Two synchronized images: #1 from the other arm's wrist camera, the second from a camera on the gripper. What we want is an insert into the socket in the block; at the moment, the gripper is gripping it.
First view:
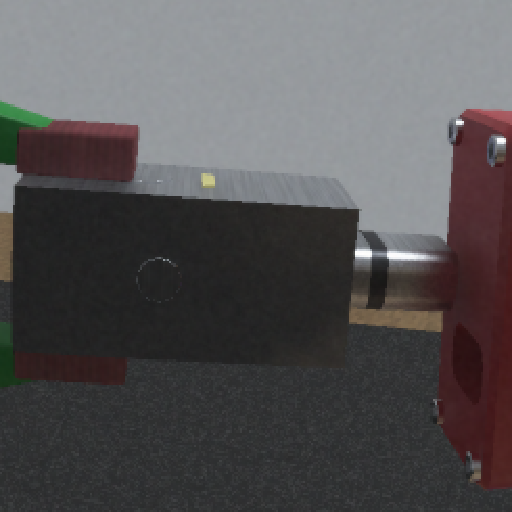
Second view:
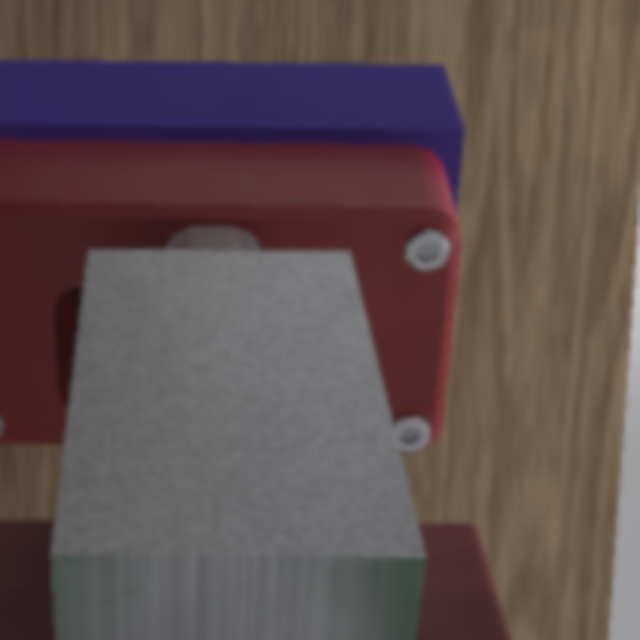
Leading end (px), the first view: (444, 273)
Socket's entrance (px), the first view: (466, 362)
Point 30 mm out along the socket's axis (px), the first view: (333, 366)
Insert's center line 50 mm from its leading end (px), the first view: (225, 260)
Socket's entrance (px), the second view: (101, 353)
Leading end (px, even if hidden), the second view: (212, 295)
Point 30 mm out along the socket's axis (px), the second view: (80, 450)
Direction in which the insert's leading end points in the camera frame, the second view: [0.00, -0.55, 0.84]
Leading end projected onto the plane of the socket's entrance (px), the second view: (212, 286)
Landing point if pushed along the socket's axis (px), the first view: (457, 273)

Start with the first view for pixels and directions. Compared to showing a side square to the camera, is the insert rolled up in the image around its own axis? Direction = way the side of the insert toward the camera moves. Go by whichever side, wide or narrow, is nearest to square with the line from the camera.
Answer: No

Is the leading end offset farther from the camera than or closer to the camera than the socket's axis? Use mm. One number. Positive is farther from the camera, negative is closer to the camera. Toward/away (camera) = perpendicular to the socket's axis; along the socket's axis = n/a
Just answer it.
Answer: 6.0

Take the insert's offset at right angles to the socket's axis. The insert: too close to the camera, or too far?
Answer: Too far

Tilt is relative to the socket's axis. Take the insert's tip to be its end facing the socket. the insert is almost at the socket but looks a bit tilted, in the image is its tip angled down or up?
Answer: its tip is angled down.

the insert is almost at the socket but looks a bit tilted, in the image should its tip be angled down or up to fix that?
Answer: its tip should be angled up.

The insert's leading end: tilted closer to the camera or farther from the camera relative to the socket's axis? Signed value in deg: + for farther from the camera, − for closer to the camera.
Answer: 1

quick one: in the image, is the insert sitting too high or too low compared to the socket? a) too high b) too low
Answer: a

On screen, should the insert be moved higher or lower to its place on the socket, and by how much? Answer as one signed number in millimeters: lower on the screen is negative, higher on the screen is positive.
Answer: -20.4 mm

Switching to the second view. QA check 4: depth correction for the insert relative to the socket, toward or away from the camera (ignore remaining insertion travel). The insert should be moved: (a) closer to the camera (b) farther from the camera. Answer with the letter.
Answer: b
